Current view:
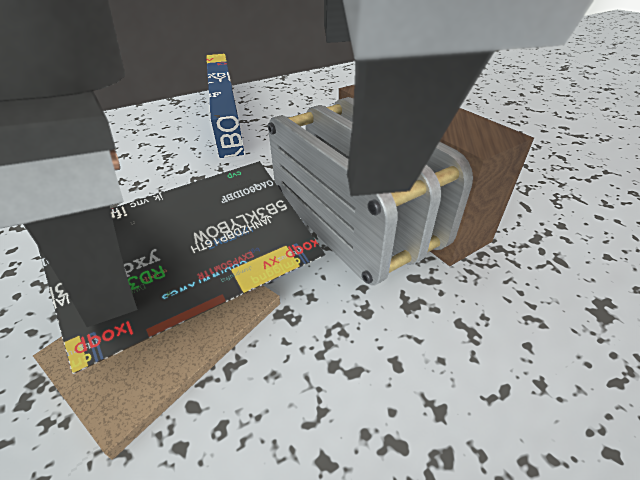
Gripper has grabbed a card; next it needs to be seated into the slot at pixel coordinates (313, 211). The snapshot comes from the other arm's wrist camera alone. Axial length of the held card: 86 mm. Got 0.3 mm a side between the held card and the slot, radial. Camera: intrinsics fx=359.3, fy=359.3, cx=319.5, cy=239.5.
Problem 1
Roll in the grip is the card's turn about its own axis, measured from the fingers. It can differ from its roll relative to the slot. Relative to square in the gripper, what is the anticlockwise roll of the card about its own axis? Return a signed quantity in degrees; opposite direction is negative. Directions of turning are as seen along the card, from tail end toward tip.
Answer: -17

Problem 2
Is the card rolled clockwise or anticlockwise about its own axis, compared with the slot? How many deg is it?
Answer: clockwise, 17°

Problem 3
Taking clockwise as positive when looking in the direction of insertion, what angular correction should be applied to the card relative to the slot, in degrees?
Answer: -17°

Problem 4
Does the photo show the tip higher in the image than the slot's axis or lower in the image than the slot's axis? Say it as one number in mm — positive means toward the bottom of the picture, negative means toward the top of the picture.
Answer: -6.1
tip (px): x=290, y=204
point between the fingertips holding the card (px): x=100, y=270
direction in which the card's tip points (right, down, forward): [0.84, -0.38, 0.40]
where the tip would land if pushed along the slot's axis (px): x=307, y=197
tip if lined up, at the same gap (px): x=295, y=218
